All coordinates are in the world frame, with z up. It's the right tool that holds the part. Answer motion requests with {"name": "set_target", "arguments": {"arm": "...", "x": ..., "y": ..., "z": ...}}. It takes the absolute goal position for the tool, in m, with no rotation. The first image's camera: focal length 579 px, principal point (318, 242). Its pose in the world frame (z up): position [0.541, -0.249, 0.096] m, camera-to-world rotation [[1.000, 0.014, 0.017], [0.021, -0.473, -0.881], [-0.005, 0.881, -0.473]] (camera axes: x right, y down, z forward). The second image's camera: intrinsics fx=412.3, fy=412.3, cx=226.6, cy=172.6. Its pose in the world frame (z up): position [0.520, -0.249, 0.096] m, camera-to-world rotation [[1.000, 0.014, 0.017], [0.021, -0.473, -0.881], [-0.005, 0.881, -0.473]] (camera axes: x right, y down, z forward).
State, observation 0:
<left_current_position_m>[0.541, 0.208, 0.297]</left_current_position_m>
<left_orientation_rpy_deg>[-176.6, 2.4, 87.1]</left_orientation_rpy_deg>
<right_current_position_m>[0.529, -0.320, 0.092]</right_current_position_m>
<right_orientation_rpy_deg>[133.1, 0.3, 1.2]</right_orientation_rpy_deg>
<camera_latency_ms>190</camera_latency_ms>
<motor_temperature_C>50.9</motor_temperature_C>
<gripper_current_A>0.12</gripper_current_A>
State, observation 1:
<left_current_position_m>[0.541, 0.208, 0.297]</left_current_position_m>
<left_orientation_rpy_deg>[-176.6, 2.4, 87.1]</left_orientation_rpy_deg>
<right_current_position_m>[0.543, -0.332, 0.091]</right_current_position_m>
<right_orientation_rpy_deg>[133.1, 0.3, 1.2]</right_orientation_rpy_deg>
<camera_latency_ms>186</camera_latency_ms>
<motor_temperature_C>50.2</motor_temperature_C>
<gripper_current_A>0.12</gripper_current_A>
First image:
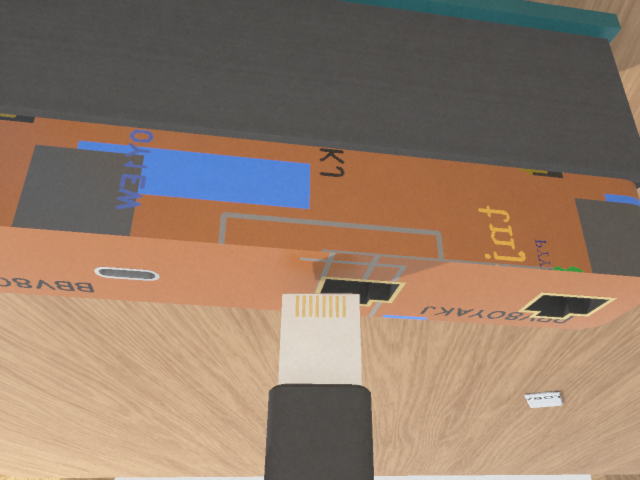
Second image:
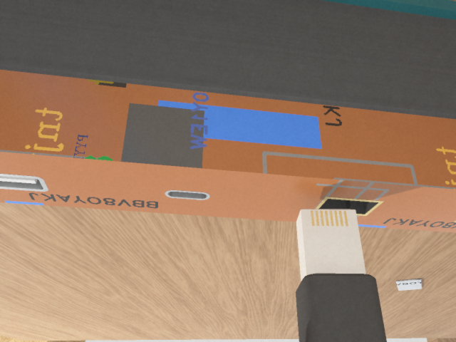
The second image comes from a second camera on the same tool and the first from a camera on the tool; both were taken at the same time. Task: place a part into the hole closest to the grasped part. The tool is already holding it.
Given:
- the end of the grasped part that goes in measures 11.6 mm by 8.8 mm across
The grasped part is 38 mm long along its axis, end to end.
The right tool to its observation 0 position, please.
{"name": "set_target", "arguments": {"arm": "right", "x": 0.529, "y": -0.320, "z": 0.092}}
